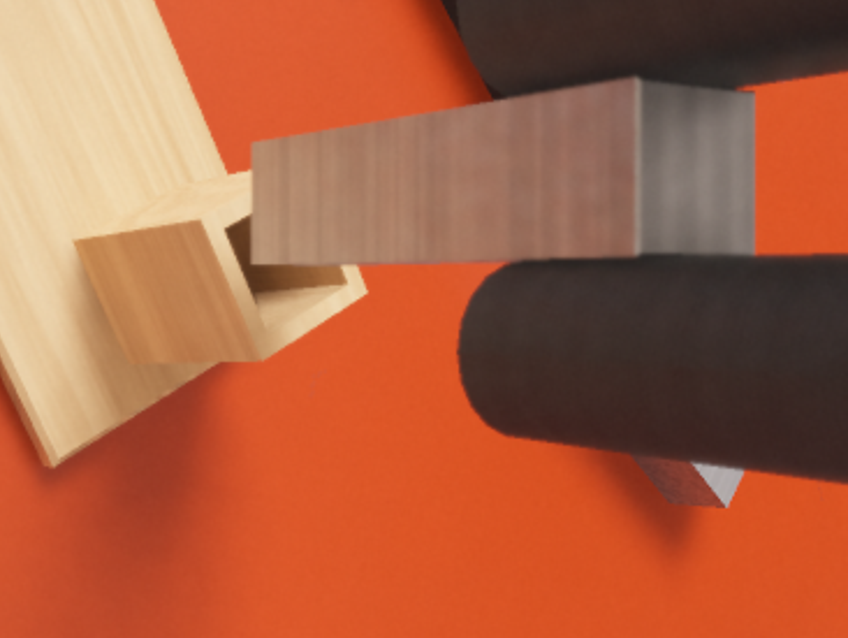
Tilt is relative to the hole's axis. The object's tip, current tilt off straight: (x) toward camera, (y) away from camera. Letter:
y

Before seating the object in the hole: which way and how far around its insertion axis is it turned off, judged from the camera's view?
clockwise 26°

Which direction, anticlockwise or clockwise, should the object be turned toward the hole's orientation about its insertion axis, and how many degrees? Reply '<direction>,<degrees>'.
anticlockwise,26

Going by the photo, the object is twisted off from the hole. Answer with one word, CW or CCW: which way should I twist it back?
CCW

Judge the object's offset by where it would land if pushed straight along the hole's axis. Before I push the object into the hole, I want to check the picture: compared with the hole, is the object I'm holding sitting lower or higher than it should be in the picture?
higher

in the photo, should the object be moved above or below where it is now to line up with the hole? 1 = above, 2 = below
2

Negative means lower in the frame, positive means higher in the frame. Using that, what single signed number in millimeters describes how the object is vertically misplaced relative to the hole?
+4.9 mm

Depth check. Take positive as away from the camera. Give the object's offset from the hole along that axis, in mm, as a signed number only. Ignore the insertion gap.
-5.6

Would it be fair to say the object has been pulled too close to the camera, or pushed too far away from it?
pulled

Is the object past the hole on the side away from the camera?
No

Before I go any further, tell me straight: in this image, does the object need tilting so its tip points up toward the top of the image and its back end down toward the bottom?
No

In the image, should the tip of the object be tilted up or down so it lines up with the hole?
down

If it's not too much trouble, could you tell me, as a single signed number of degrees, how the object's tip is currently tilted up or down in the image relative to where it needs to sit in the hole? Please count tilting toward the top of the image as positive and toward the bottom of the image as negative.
+2°
